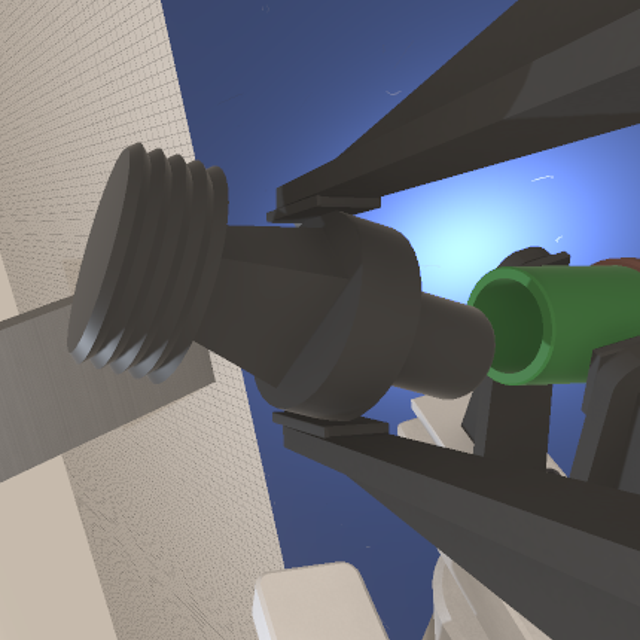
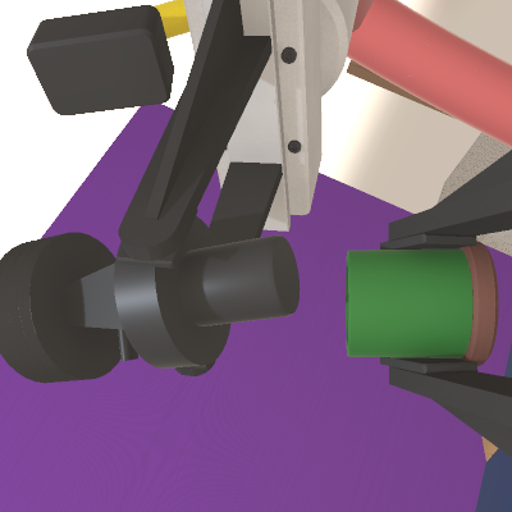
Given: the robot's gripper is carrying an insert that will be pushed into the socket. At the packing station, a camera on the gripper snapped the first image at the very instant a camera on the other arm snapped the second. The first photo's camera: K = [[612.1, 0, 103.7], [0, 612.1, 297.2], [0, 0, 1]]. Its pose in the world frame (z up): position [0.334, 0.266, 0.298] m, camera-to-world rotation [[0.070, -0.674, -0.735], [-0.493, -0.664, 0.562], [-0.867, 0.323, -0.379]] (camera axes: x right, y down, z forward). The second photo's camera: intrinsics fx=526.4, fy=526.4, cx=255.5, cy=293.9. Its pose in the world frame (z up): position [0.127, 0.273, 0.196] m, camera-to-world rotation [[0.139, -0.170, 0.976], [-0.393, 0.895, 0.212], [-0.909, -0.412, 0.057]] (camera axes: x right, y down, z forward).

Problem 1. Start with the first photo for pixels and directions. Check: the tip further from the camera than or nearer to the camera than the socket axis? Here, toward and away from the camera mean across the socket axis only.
nearer

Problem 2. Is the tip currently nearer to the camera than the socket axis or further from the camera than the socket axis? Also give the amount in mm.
4.1 mm nearer

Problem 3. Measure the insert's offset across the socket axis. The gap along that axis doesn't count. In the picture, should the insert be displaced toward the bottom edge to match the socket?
No

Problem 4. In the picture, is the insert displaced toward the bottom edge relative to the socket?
Yes

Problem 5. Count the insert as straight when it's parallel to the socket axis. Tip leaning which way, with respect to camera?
Away from the camera.

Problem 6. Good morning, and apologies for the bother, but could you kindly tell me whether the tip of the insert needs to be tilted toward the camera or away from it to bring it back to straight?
Toward
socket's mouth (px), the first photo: (504, 325)
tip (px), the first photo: (457, 353)
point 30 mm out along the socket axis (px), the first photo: (363, 328)
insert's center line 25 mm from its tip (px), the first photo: (341, 320)
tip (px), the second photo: (286, 274)
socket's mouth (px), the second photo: (347, 303)
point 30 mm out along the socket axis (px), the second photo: (216, 303)
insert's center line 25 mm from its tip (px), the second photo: (191, 289)
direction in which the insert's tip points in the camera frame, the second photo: [0.92, -0.13, -0.38]
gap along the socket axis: 13.5 mm
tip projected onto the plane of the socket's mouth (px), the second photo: (347, 274)
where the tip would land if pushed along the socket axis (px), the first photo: (521, 351)
